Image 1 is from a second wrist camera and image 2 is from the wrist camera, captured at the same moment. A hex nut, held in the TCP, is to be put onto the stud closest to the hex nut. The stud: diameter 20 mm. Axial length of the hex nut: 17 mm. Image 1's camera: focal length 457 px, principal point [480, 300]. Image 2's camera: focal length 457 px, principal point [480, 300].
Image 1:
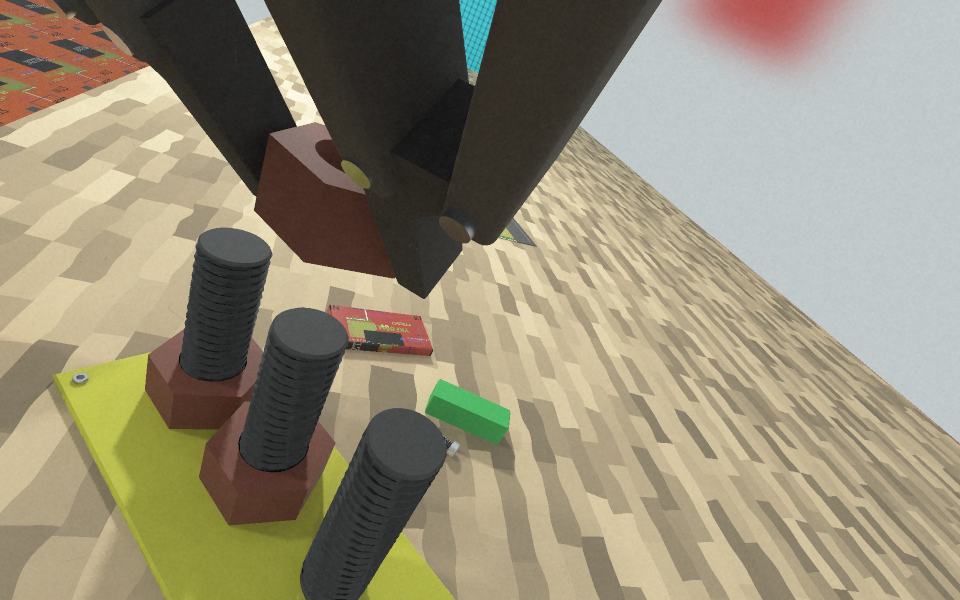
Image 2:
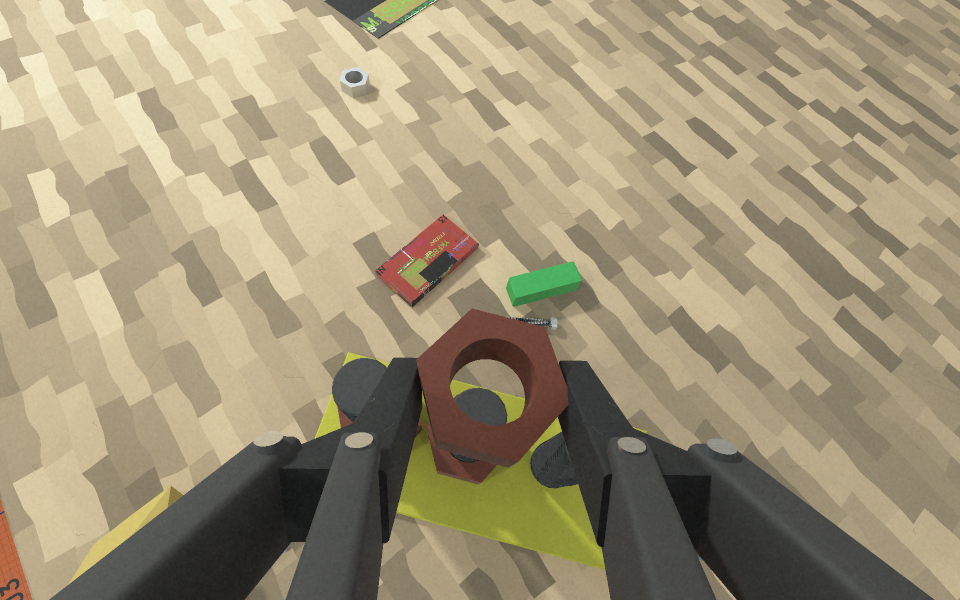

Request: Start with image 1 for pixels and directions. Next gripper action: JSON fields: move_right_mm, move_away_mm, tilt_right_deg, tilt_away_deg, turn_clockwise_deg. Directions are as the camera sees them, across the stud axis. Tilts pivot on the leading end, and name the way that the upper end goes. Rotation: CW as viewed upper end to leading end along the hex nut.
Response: {"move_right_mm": 0.1, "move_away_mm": 0.0, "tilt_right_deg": 0, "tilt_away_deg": 0, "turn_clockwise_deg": 0}
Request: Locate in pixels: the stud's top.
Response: [311, 330]
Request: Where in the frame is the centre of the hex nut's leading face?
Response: [343, 231]
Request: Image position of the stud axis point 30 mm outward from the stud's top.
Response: [343, 232]
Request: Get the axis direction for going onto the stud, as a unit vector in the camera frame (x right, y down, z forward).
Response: [-0.42, 0.77, 0.48]
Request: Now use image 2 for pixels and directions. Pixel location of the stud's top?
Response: [478, 416]
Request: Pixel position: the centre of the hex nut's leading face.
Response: [486, 396]
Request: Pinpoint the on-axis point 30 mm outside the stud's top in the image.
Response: [486, 396]
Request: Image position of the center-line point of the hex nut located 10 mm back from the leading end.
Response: [490, 387]
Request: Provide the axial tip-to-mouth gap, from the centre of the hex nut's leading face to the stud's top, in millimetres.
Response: 30.2
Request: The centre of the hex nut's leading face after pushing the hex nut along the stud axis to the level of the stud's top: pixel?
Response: [477, 416]
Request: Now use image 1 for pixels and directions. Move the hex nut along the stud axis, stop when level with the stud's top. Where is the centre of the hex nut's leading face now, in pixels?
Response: [311, 330]
